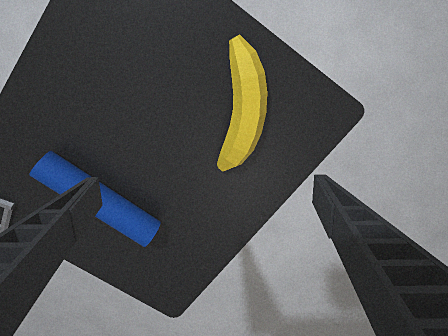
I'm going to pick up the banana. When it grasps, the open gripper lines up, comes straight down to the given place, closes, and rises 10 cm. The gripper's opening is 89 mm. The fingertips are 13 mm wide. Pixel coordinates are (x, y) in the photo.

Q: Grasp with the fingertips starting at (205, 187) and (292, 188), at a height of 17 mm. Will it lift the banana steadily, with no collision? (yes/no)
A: no
